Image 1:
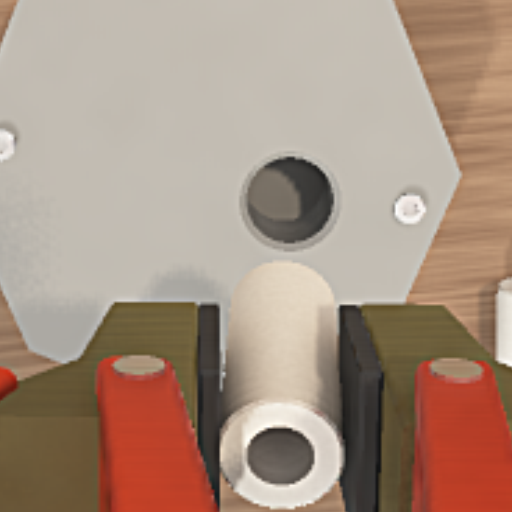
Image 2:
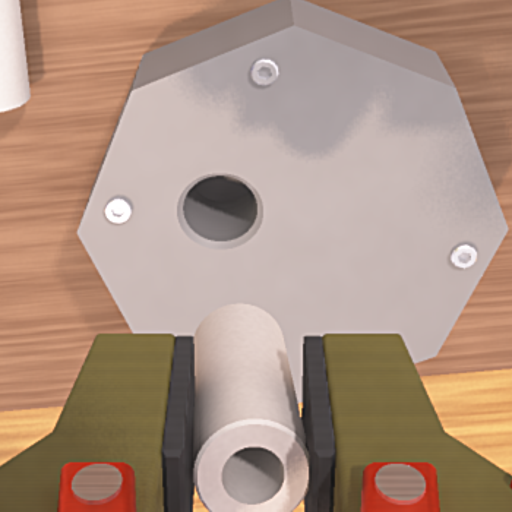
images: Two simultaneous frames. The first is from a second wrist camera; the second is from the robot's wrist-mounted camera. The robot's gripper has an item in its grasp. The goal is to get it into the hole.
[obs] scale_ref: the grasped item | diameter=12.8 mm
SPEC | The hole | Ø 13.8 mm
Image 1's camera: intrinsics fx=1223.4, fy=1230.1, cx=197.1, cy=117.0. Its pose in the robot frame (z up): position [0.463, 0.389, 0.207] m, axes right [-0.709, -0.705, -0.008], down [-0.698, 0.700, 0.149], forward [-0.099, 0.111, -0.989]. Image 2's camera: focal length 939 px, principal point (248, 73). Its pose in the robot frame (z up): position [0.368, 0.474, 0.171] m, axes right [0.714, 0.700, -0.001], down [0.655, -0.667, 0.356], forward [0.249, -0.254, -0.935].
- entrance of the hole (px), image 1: (290, 201)
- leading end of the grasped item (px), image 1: (282, 308)
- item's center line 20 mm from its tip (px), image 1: (281, 399)
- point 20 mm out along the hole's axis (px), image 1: (299, 232)
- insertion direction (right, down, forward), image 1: [0.01, -0.15, 0.99]
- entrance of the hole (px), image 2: (220, 211)
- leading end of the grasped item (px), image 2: (238, 347)
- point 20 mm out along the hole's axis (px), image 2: (216, 272)
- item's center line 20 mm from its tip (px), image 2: (247, 424)
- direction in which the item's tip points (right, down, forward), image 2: [-0.06, -0.17, 0.98]
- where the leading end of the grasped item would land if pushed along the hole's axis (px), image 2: (240, 195)
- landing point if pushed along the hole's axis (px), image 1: (265, 223)
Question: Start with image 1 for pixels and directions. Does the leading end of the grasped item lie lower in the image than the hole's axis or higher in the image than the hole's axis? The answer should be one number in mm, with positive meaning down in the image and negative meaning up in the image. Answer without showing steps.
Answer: 3.5
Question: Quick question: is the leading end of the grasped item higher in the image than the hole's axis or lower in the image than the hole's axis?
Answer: lower
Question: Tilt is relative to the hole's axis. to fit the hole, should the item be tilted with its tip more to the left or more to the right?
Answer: left
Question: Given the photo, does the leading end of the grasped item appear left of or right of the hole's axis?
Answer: left
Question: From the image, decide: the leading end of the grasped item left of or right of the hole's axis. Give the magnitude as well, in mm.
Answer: 3.8 mm left
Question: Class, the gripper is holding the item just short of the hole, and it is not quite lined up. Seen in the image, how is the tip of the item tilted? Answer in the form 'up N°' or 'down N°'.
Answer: up 11°
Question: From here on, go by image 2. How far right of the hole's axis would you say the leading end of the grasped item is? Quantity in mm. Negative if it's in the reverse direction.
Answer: 3.7
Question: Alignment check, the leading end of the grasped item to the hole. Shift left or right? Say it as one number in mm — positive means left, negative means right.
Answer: 3.7
